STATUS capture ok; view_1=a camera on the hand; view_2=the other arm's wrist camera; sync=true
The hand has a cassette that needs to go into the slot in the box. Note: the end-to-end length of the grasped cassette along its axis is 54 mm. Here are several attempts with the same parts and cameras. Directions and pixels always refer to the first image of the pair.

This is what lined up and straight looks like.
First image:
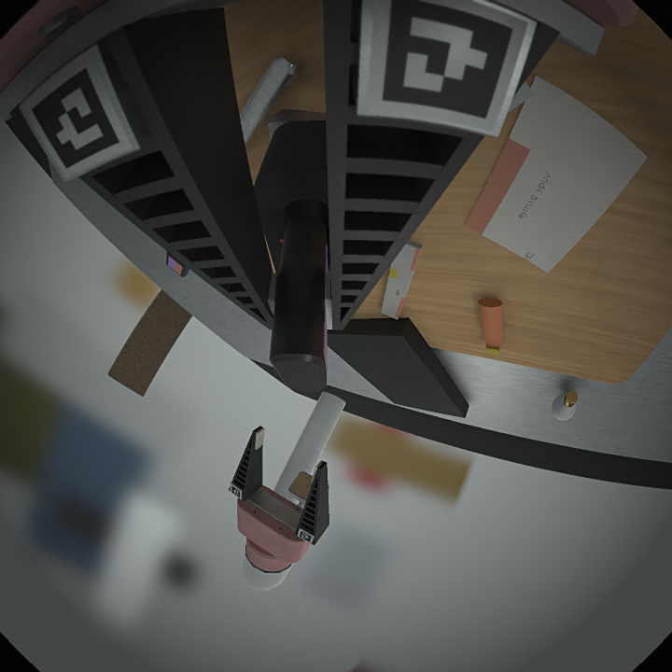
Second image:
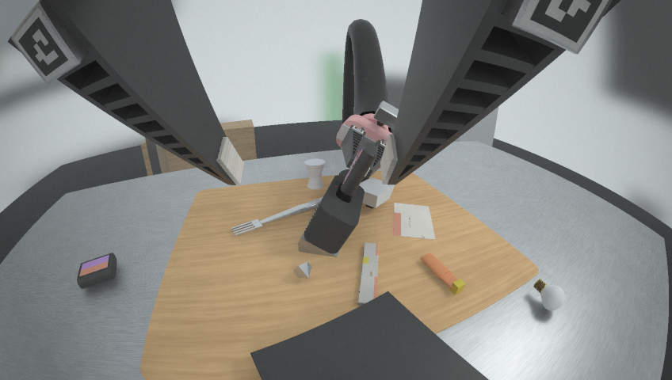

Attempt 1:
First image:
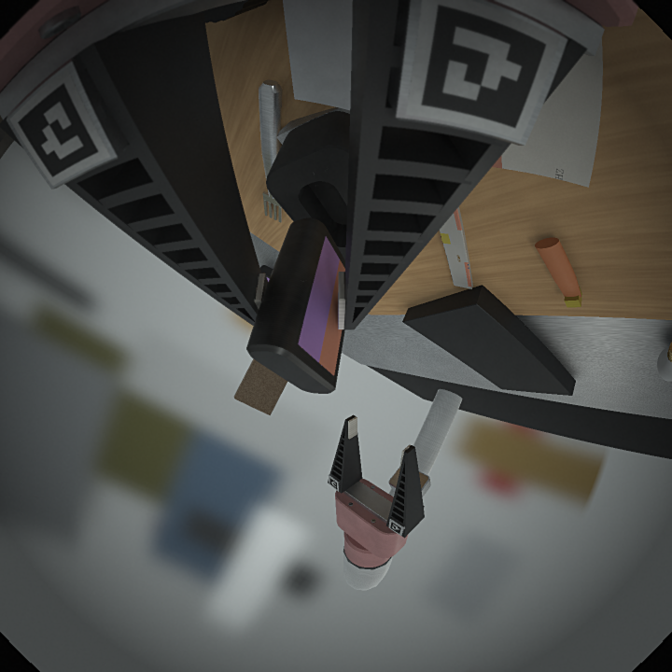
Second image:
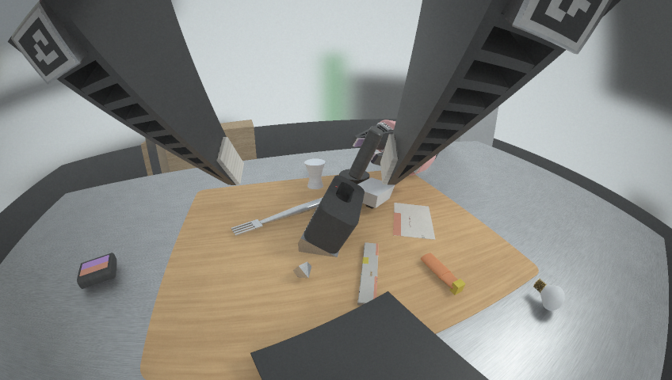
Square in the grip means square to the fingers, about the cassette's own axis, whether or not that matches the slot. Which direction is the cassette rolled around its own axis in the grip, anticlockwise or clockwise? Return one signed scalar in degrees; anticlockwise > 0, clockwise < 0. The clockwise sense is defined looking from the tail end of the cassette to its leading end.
24
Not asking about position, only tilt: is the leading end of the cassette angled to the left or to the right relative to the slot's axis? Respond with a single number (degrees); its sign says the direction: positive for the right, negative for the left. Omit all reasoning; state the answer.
5
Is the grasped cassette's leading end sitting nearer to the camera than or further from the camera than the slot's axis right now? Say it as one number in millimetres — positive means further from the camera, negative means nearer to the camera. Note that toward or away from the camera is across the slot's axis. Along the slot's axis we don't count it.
-2
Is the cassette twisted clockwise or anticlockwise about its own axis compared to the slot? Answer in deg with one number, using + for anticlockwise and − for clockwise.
-3
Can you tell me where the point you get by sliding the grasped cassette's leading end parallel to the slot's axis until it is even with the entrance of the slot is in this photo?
(329, 213)

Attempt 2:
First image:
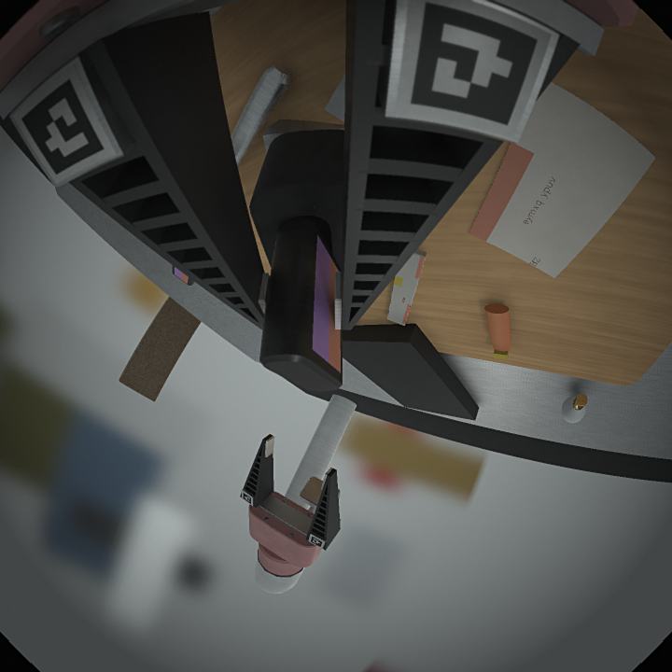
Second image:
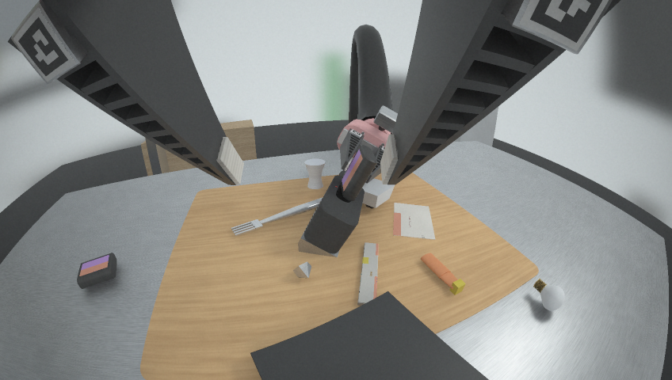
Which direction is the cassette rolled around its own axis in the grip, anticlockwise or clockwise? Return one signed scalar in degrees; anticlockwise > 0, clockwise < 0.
19
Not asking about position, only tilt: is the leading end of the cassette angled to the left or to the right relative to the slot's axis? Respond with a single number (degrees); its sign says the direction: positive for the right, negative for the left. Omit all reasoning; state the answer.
0
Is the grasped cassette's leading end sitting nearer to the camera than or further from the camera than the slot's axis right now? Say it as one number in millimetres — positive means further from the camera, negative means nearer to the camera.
-3
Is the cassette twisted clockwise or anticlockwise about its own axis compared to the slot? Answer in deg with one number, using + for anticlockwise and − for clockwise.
17
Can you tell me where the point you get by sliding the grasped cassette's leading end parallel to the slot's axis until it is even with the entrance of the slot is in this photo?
(312, 250)

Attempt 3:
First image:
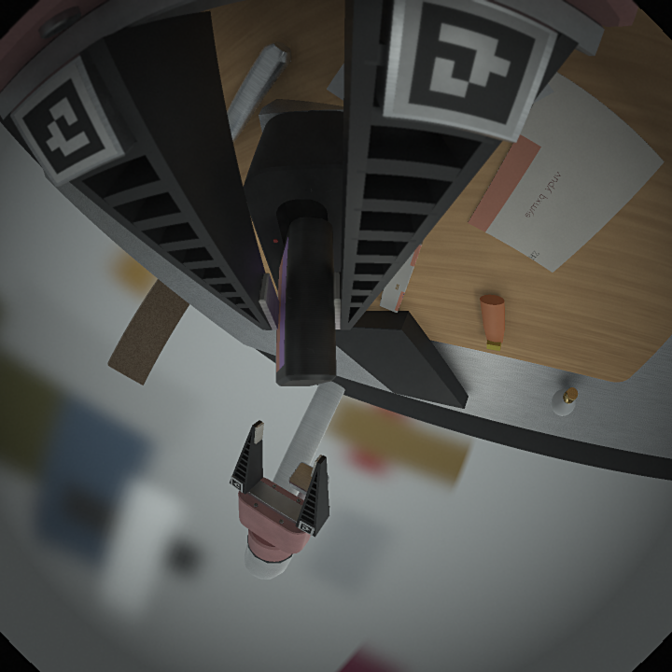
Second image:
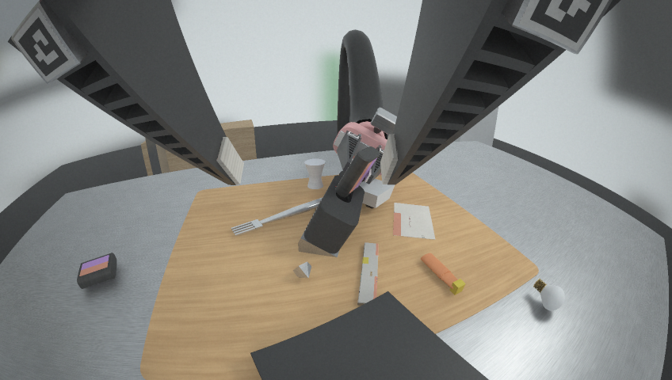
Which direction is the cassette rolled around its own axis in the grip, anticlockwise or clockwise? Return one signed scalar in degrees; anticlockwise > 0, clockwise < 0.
-18
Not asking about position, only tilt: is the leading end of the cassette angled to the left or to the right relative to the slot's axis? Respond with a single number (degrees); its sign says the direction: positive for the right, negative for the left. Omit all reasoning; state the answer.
-2
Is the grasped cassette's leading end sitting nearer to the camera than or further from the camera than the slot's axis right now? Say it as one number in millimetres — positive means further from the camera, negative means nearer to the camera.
0
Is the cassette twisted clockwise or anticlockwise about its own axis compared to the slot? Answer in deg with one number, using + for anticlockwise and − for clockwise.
-17
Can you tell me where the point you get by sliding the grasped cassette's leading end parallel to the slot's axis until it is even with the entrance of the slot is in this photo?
(303, 238)
